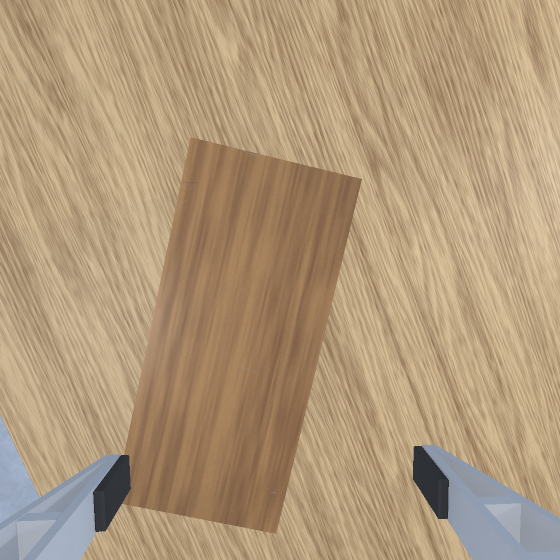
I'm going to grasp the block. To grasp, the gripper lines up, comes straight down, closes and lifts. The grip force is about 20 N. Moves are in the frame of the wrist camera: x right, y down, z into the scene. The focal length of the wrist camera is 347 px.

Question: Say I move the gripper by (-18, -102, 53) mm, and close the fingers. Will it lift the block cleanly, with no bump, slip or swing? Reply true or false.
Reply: false

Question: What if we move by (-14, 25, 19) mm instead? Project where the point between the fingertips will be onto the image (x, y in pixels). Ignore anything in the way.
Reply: (230, 514)

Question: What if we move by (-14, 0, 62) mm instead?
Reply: (243, 389)
